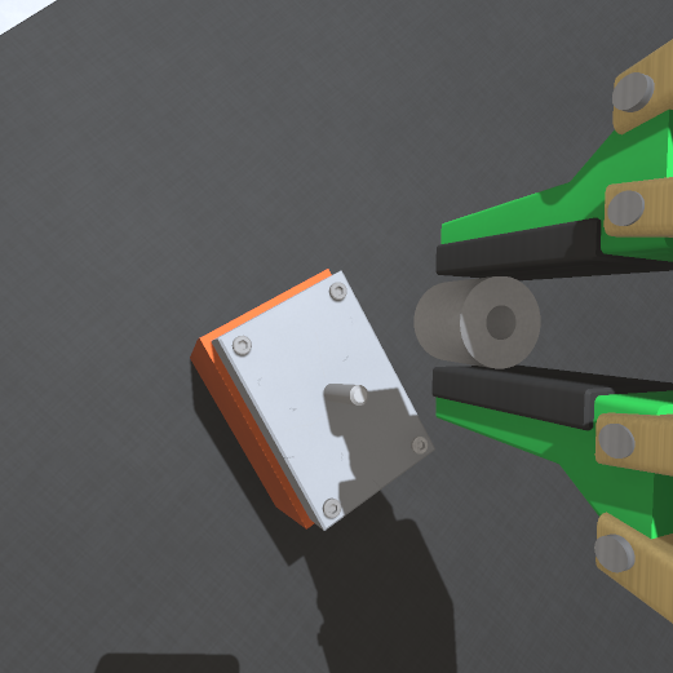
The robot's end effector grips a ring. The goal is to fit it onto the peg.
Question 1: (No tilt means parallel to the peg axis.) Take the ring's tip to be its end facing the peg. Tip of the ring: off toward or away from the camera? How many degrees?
Away, 4°

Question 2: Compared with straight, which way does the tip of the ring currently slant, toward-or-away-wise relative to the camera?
Away from the camera

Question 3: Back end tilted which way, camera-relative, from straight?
Toward the camera.

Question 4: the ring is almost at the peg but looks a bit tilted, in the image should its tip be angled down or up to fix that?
its tip should be angled down.

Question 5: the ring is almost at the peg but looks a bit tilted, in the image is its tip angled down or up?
its tip is angled up.

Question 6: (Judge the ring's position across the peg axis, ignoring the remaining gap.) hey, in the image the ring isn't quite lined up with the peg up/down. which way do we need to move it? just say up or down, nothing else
down

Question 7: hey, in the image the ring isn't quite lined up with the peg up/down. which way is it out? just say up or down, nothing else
up

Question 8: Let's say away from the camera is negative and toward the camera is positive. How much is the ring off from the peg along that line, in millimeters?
-9.0 mm

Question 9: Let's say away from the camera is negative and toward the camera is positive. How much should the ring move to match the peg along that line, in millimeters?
+9.0 mm

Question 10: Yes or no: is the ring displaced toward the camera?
No
